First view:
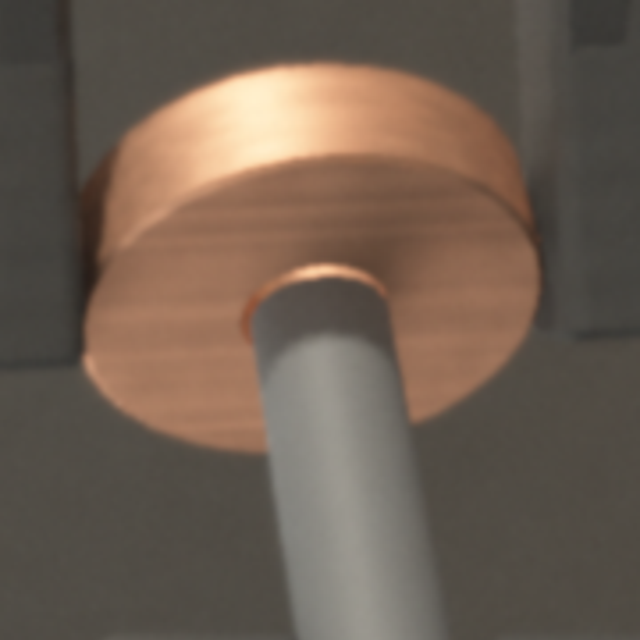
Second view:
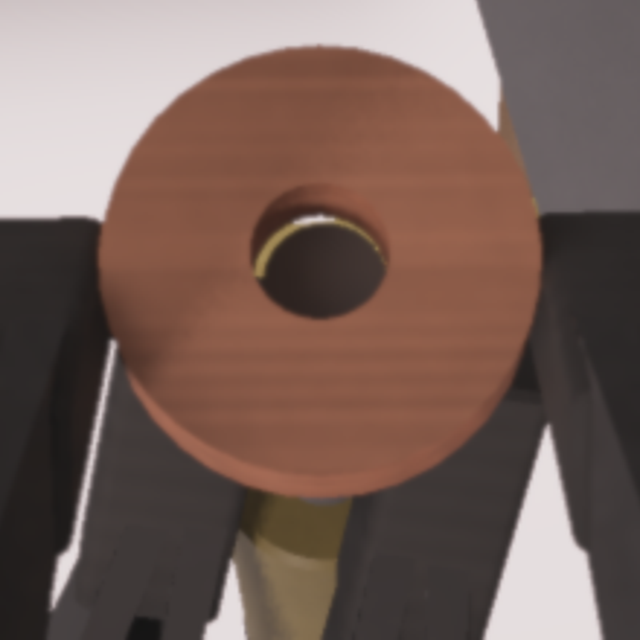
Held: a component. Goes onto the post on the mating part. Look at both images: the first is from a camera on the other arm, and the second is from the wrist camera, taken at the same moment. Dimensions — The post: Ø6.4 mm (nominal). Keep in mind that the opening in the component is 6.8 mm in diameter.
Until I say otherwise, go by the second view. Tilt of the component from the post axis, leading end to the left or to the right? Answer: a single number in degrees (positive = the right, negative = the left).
0
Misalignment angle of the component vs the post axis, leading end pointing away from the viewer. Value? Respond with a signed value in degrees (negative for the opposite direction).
0
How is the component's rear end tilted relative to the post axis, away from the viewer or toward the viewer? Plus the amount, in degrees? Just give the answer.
0 deg
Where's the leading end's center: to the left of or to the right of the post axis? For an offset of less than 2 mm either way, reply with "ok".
ok
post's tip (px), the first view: (319, 318)
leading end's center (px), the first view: (314, 315)
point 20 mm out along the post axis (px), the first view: (265, 4)
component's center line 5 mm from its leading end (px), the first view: (299, 231)
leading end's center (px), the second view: (320, 282)
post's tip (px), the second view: (324, 283)
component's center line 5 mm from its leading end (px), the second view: (320, 253)
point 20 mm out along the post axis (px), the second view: (324, 151)
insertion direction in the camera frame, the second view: [0.00, 0.46, 0.89]
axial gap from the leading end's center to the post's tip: 0 mm
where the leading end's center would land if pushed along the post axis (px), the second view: (320, 283)
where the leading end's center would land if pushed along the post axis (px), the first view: (315, 318)
